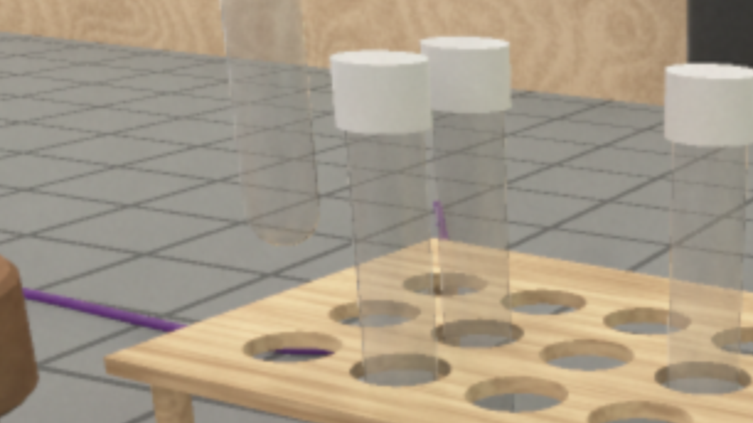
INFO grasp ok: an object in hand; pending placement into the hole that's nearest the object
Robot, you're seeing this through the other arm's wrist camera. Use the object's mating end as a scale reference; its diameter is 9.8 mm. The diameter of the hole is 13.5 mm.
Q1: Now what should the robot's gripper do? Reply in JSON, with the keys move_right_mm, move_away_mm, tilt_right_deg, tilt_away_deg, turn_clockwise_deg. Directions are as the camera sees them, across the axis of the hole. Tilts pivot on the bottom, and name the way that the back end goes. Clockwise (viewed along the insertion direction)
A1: {"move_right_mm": -0.5, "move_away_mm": -0.1, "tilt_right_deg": 0, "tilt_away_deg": 0, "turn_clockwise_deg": 0}
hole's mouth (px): (292, 346)
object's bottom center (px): (285, 244)
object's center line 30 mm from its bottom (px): (261, 9)
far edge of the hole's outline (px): (291, 331)
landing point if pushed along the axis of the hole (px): (296, 346)
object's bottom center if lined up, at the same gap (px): (282, 244)
